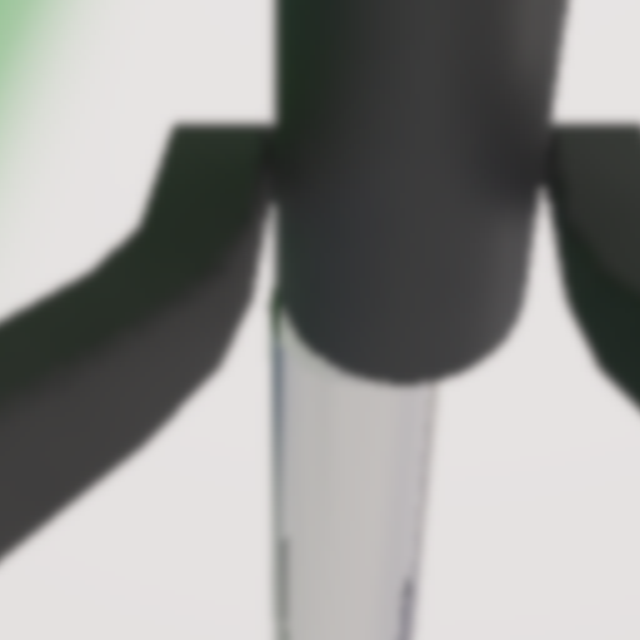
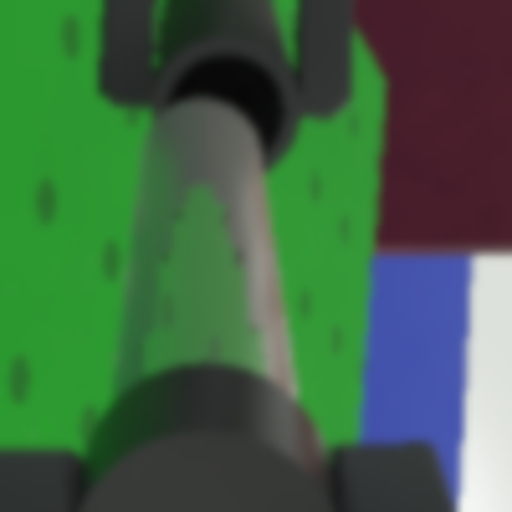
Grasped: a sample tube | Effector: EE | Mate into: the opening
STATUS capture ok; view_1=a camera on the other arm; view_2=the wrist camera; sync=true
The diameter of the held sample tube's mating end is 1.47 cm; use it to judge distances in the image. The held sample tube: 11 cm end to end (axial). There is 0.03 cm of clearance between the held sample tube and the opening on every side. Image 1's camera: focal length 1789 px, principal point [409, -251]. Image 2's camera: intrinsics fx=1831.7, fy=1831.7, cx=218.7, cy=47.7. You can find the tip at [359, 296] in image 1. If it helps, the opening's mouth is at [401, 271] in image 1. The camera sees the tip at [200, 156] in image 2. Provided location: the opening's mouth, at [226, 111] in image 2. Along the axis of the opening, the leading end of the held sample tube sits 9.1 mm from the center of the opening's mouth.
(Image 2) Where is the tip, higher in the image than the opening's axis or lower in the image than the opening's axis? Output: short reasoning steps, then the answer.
Tip at [200, 156], opening at [226, 111]
Gap along the axis ≈ 9.1 mm
Pushed straight in, it lands at [200, 139]
Its miss has a component of 28.0 px down in the image
Scale that way ≈ 7.64 px/mm
Offset = 28.0 / 7.64 = 3.7 mm
Answer: lower
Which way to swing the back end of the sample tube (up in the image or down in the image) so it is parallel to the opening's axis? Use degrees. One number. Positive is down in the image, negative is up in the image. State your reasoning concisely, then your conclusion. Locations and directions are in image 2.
Tip at [200, 156]
50 mm back along its center line: [202, 279]
If it were straight, that would be at [202, 279]
The difference has a component of 0.0 px up in the image
At about 10.0 px/mm, that's 0.0 / 10.0 = 0.0 mm
Its back end leans asin(0.0 / 50) = 0° that way
Answer: 0
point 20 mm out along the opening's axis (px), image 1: [391, 413]
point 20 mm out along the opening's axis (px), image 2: [229, 147]
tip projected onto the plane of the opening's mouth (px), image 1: [362, 227]
